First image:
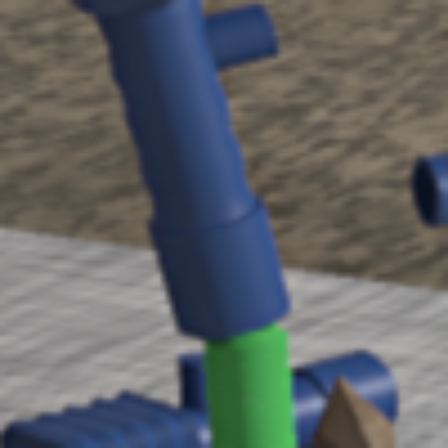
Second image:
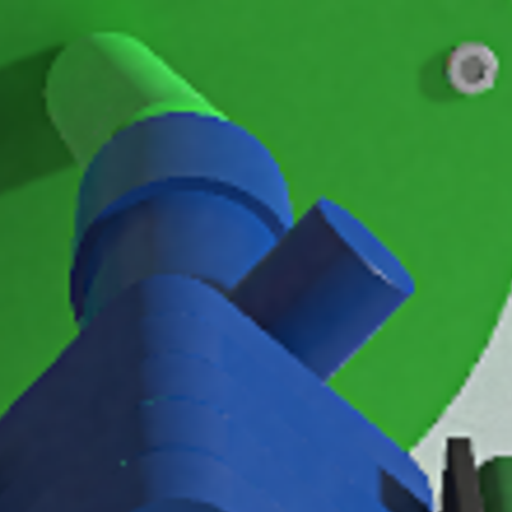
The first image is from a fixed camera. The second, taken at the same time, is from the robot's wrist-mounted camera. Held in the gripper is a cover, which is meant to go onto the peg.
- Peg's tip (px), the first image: (244, 325)
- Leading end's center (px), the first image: (234, 318)
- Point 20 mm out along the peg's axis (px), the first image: (236, 209)
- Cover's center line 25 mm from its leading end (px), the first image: (195, 177)
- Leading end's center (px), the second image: (182, 213)
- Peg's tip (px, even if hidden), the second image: (179, 179)
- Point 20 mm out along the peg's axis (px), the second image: (213, 220)
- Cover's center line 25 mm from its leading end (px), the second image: (188, 315)
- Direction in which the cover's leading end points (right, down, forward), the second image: [0.00, -0.26, 0.97]
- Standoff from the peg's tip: 1.9 mm
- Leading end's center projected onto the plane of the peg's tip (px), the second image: (179, 209)
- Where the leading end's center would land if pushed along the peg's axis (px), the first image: (235, 329)

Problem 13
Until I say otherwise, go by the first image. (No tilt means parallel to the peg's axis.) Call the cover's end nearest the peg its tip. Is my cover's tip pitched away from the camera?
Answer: Yes.

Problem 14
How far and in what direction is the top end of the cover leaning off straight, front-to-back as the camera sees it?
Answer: 3° toward the camera

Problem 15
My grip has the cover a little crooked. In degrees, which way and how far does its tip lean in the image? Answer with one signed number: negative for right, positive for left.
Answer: -11°

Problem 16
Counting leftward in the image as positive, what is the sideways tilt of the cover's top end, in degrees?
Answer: 11°

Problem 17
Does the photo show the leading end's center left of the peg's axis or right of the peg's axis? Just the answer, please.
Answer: Left

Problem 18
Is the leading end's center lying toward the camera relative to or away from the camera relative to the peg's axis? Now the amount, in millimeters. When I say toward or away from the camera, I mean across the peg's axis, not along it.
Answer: 2.3 mm toward
